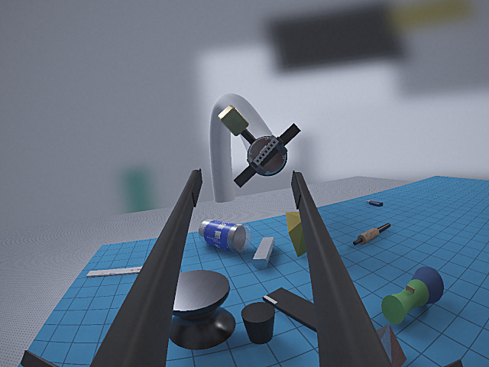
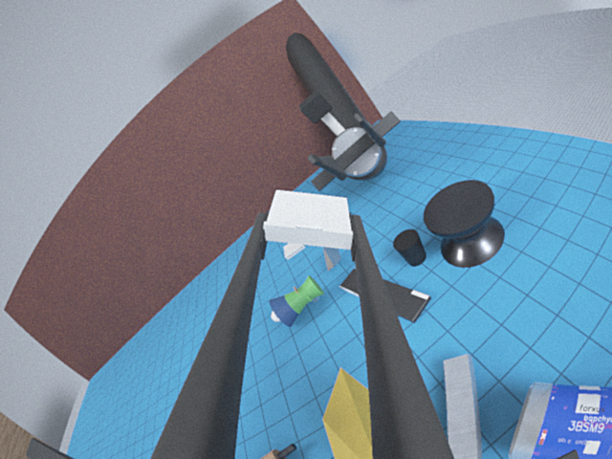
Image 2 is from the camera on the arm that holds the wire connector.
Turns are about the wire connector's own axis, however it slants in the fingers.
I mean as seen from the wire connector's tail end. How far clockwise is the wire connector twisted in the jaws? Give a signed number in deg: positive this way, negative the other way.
5
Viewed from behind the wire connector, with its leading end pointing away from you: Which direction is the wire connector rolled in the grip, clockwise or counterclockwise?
clockwise
